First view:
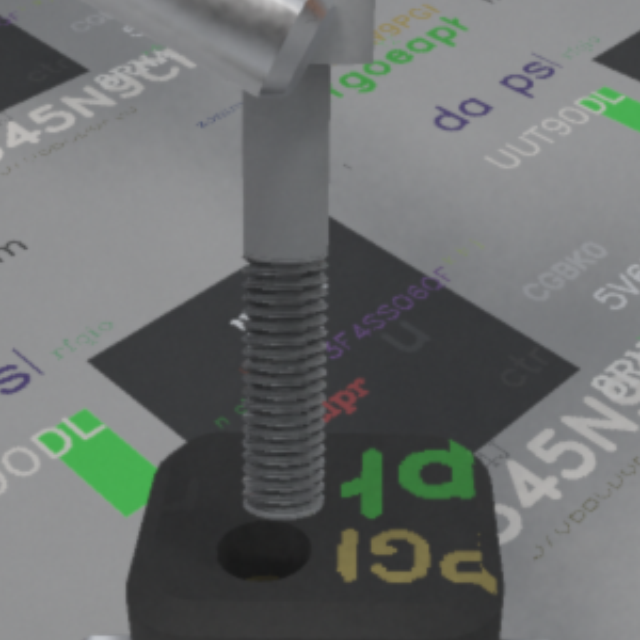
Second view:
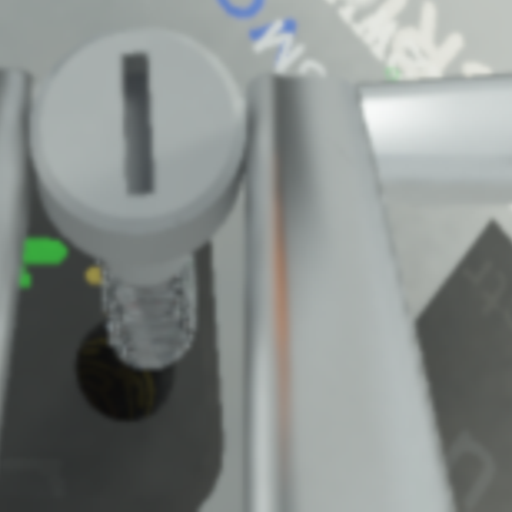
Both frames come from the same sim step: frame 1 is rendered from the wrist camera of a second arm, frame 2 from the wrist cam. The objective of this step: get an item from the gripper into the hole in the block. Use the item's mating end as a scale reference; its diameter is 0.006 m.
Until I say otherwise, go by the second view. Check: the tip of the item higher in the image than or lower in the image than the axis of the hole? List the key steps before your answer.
Leading end at [151, 326], hole at [125, 368]
Gap along the axis ≈ 4.7 mm
Pushed straight in, it lands at [133, 345]
Its miss has a component of 24.5 px toward the top of the picture
Scale that way ≈ 14.64 px/mm
Offset = 24.5 / 14.64 = 1.7 mm
So: Higher
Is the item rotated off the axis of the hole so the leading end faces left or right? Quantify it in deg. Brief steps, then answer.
Leading end at [151, 326]
30 mm back along its center line: [140, 171]
If it were straight, that would be at [291, 176]
The difference has a component of 145.2 px left
At about 17.29 px/mm, that's 145.2 / 17.29 = 8.4 mm
Its tail end leans asin(8.4 / 30) = 16° that way, so its leading end points right
So: 16 degrees right
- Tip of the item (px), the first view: [283, 505]
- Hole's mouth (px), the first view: [263, 550]
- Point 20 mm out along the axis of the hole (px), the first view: [253, 317]
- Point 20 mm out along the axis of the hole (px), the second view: [207, 283]
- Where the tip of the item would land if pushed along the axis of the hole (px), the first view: [285, 556]
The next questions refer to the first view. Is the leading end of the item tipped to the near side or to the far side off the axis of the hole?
Near side
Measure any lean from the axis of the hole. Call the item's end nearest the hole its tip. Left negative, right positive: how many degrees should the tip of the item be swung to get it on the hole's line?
2°
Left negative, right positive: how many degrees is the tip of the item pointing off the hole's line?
-2°
